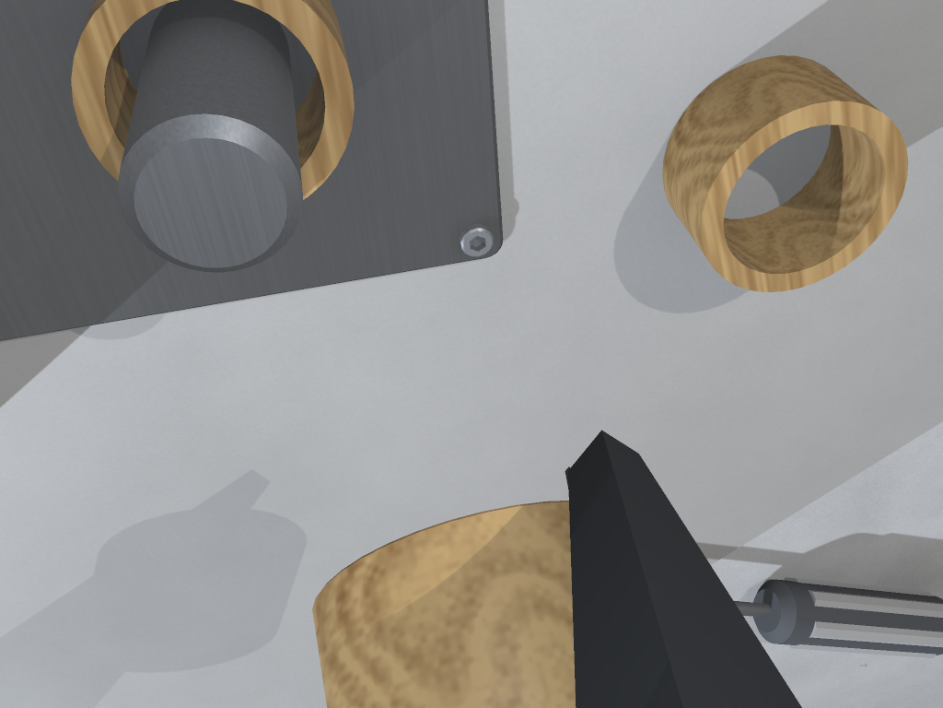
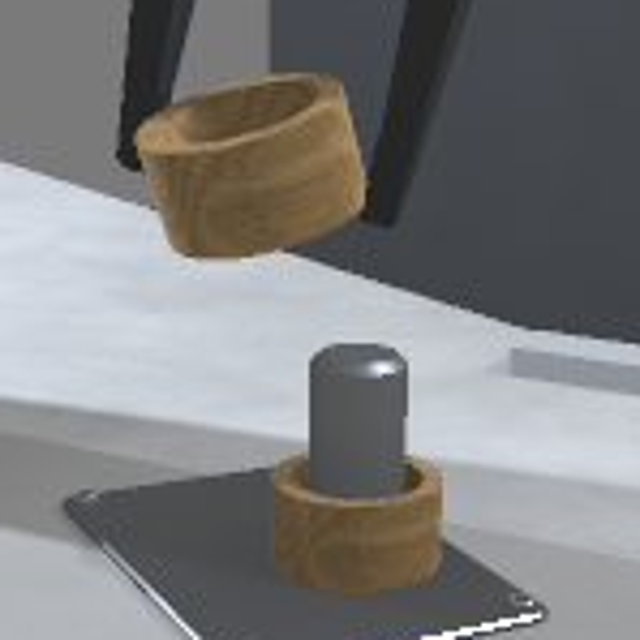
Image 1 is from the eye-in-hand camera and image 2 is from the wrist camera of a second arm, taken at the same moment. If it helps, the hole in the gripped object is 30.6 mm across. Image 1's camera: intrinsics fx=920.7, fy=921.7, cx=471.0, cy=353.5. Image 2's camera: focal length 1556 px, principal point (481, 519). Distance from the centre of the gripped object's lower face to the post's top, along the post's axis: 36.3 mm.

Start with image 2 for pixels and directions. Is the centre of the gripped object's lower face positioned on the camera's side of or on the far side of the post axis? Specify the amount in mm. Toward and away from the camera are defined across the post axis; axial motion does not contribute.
35.8 mm to the camera's side
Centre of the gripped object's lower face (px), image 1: (481, 576)
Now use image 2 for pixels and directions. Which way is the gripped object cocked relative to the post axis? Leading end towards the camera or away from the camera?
Away
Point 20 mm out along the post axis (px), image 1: (206, 303)
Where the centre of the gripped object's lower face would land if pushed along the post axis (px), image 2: (268, 399)
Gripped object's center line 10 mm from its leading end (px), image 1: (503, 662)
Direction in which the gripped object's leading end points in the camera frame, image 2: [0.20, 0.82, 0.53]
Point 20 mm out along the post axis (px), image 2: (361, 263)
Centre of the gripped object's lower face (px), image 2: (268, 215)
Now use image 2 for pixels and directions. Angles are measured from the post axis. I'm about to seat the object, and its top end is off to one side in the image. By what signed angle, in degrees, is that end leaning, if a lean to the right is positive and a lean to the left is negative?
-15°
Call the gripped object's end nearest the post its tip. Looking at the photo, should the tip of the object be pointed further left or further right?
It should be pointed further left.
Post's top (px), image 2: (359, 353)
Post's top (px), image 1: (212, 206)
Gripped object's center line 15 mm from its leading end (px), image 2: (247, 140)
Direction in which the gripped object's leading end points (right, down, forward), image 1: [-0.23, -0.82, 0.52]
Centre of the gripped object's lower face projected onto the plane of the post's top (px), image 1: (433, 374)
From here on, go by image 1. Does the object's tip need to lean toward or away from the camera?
It needs to lean away from the camera.
